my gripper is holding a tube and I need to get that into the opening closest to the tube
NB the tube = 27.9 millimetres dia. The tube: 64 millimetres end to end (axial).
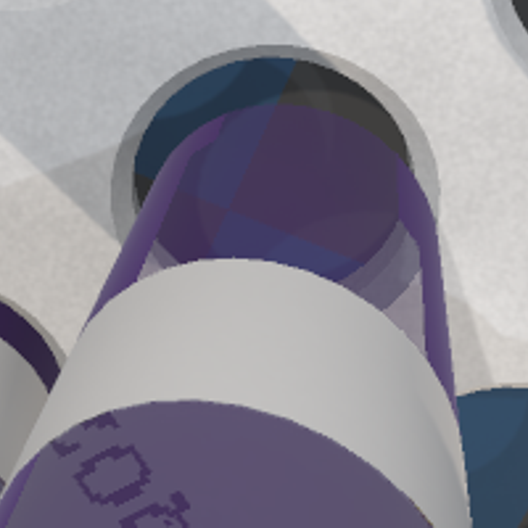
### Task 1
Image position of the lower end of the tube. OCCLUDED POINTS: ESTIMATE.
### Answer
(288, 239)
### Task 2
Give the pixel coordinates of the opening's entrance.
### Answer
(273, 200)
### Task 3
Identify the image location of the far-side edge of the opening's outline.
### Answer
(291, 328)
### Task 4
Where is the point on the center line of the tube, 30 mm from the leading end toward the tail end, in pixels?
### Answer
(254, 432)
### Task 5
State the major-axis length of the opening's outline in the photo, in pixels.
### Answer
289 px
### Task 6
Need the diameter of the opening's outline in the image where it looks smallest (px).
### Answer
263 px
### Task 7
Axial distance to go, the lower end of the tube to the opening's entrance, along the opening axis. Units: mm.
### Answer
3.2 mm
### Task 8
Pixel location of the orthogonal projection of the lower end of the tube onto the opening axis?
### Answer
(275, 215)
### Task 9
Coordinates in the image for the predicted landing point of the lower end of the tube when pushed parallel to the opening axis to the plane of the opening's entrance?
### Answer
(286, 222)
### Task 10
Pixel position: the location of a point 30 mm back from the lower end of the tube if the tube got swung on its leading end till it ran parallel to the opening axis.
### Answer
(321, 457)
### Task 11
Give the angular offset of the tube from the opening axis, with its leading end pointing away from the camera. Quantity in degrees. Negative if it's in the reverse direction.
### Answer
4
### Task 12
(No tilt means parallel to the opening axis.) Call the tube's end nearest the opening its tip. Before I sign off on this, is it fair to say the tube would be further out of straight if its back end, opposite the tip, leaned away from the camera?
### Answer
No
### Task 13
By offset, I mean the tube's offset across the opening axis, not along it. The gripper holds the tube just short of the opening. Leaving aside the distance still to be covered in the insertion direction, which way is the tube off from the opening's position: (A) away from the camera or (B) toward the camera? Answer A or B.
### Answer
A
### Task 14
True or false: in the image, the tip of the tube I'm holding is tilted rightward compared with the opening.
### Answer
True
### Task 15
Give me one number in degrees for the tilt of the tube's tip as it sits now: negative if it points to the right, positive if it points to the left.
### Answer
-8°
